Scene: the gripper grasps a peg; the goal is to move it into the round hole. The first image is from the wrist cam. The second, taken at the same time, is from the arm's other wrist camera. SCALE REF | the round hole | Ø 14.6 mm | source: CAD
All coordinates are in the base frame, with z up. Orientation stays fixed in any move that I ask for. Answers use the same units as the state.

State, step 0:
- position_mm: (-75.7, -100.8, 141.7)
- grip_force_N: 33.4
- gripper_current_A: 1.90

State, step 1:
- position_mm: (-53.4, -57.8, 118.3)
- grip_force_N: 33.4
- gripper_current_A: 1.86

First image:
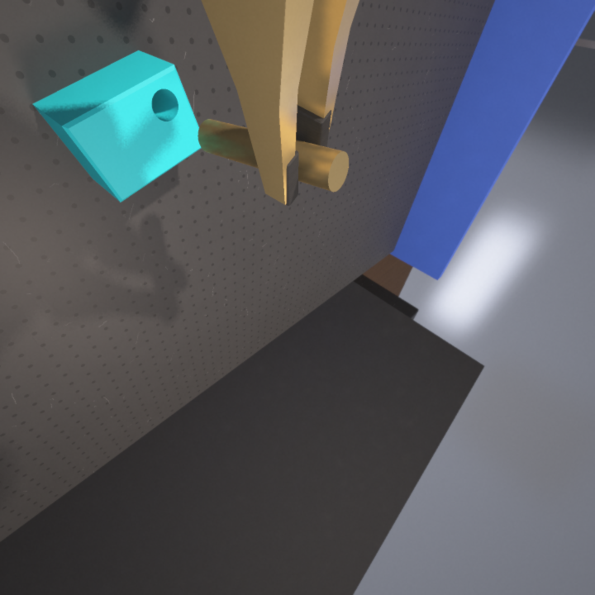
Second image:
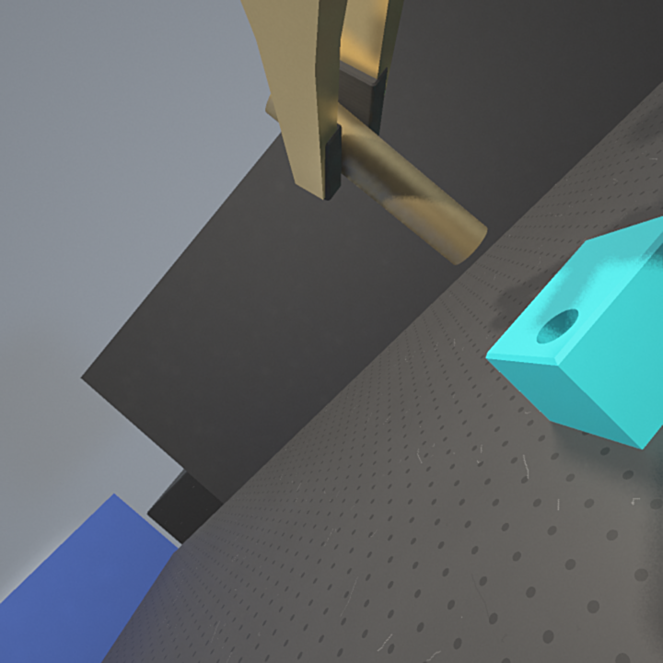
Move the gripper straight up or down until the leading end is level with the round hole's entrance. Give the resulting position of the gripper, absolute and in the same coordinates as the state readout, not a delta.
(-53.4, -57.8, 83.0)
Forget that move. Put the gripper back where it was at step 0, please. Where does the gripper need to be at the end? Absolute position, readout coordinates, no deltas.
(-75.7, -100.8, 141.7)
